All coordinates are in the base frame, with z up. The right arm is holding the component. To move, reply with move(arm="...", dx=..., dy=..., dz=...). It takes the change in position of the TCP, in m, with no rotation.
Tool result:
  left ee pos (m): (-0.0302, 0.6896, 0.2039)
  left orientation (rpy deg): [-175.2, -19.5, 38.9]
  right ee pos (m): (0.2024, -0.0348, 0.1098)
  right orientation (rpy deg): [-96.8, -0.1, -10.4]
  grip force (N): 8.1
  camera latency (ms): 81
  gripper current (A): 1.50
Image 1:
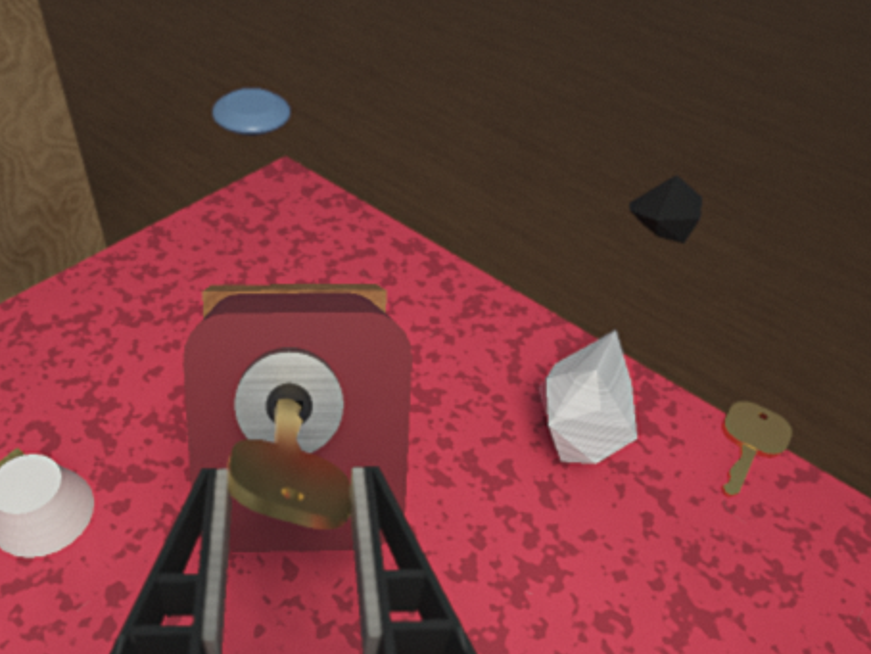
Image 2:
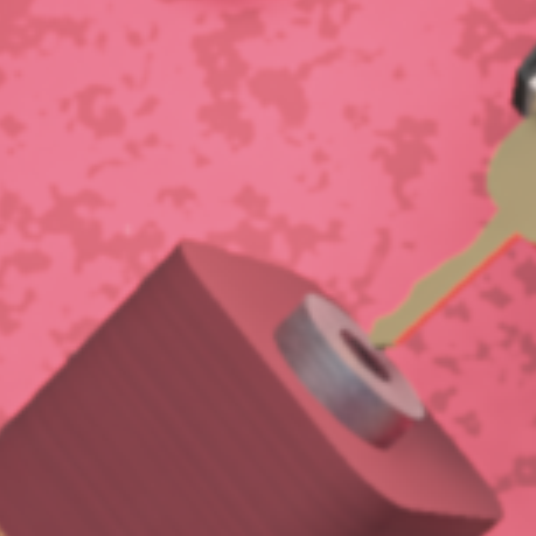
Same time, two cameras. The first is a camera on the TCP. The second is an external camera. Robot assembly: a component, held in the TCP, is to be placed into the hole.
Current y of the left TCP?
0.6896 m
